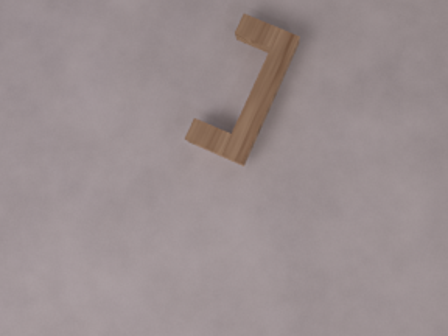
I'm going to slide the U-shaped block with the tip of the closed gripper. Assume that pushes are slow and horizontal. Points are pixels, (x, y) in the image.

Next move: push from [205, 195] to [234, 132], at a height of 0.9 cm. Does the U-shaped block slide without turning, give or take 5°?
Yes.
